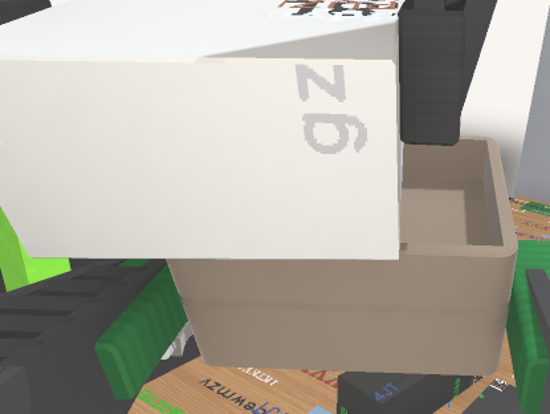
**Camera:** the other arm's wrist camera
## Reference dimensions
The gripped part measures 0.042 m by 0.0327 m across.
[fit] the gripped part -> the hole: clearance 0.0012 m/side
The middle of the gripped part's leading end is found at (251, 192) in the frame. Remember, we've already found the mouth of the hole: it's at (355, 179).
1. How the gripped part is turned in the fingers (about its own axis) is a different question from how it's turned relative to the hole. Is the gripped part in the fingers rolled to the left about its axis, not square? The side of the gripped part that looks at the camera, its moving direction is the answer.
no

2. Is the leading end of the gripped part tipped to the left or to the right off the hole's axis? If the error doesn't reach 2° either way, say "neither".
neither

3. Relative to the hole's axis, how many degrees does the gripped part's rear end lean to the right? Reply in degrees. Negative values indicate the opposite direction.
0.0

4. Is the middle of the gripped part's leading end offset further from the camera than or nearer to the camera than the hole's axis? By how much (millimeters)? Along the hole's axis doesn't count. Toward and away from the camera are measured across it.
7 mm nearer

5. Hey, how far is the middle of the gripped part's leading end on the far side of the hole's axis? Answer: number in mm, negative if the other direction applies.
-7

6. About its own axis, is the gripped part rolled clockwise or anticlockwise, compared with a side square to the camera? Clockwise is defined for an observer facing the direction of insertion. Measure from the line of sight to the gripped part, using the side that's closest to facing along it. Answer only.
clockwise

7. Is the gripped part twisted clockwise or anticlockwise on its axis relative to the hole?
anticlockwise

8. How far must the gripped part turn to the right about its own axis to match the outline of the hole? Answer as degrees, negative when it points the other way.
-2.7

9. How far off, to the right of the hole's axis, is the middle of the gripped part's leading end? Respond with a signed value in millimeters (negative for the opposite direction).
-15

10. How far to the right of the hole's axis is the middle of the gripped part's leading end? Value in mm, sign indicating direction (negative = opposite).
-15
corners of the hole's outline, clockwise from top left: (250, 133), (486, 140), (503, 246), (172, 235)
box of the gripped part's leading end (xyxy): [31, 143, 403, 261]
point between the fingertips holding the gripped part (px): (238, 125)
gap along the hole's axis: 3 mm
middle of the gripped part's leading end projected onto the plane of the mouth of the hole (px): (256, 212)
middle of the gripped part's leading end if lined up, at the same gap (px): (353, 161)
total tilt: 0.0°
